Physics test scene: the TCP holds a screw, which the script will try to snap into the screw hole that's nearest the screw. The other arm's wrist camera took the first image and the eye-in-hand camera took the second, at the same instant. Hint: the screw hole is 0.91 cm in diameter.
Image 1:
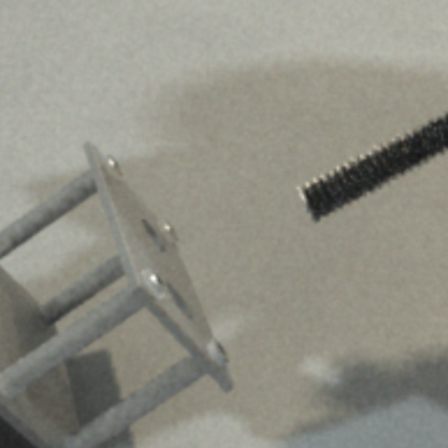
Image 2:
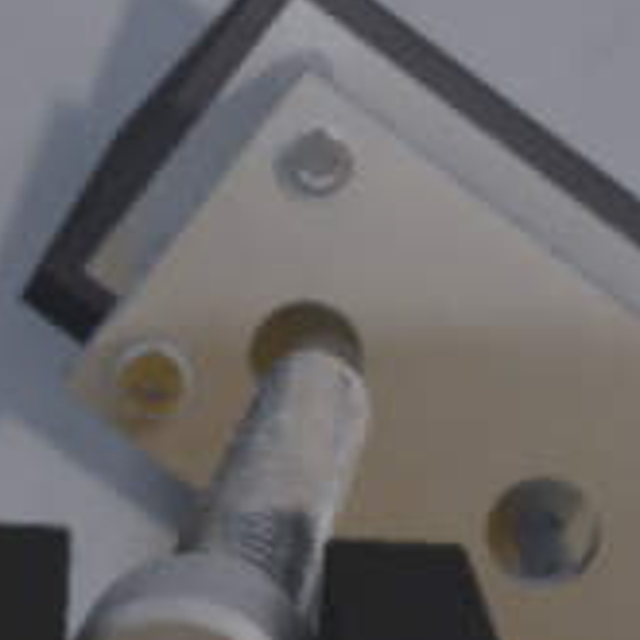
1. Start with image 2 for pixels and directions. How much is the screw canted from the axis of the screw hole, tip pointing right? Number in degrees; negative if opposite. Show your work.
Tip at (313, 408)
30 mm back along its center line: (251, 555)
If it were straight, that would be at (327, 588)
The difference has a component of 73.6 px left
At about 18.07 px/mm, that's 73.6 / 18.07 = 4.1 mm
Its back end leans asin(4.1 / 30) = 8° that way, so its tip points right
Final answer: 8
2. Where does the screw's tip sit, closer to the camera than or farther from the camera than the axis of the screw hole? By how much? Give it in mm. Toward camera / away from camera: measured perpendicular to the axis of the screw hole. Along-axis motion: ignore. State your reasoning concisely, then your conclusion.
Image 2: tip at (313, 408), screw hole at (305, 357)
Image 1: tip at (306, 205), screw hole at (179, 301)
Let g be the gap along the axis, d the offset away from image 2's camera, and s the offset to the right in image 2
s ≈ 0.3 mm
In image 2 it looks 3.3 mm out along the axis: 0.3 g + 0.95 d = 3.3
In image 1 it looks 29.7 mm out along the axis: 0.98 g + 0.17 d + 0.04 s = 29.7
Solving: g = 31.4 mm, d = -6.4 mm
Final answer: 6.4 mm closer
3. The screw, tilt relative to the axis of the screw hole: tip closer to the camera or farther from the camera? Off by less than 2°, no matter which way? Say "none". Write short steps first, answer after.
Tip at (313, 408)
30 mm back along its center line: (251, 555)
If it were straight, that would be at (327, 588)
The difference has a component of 36.4 px closer to the camera
At about 17.58 px/mm, that's 36.4 / 17.58 = 2.1 mm
Its back end leans asin(2.1 / 30) = 4° that way, so its tip points farther from the camera
Final answer: Farther
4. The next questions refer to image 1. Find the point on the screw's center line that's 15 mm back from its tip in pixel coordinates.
(377, 168)
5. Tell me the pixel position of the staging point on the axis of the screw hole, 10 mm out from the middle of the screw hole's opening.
(221, 272)
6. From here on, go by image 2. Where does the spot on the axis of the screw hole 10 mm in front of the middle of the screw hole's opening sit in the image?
(308, 398)
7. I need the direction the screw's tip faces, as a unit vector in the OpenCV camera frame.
[0.13, -0.02, 0.99]
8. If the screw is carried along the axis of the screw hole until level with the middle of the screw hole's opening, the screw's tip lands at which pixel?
(302, 276)
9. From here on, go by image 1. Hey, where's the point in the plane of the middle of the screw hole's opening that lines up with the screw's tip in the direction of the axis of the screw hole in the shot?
(170, 298)
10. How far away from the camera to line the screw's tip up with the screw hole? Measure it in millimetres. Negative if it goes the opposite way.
6.3
